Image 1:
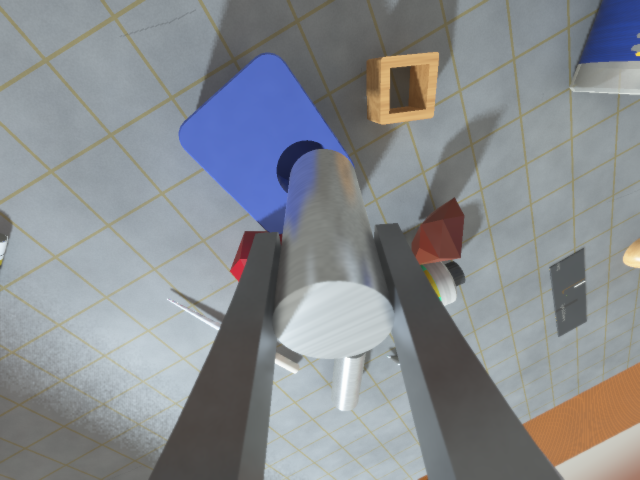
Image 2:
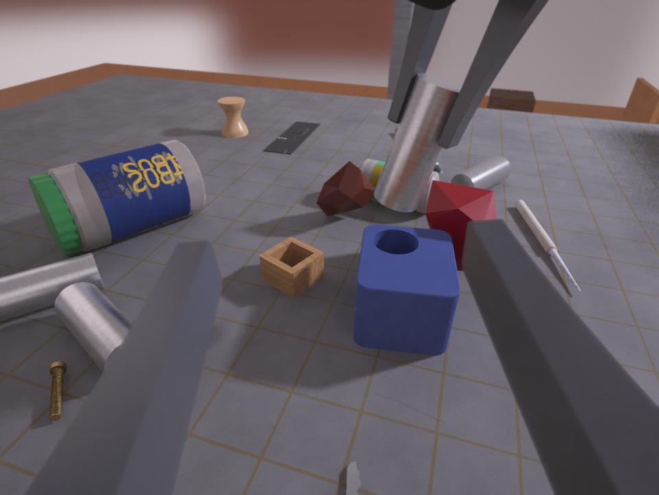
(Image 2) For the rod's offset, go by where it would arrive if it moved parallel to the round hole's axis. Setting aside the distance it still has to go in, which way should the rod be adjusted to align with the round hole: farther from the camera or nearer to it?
Farther
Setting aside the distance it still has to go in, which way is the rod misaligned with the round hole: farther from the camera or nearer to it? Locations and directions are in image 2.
Nearer
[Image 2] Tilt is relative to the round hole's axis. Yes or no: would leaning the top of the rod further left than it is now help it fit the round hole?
yes
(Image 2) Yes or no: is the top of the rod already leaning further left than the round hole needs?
no
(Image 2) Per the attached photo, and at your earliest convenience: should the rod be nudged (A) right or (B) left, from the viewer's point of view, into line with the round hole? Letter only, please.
A
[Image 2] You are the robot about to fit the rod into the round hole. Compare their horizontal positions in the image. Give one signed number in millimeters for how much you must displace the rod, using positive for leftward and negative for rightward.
-3 mm
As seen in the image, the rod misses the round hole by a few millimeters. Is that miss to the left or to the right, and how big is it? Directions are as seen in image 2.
To the left, 3 mm
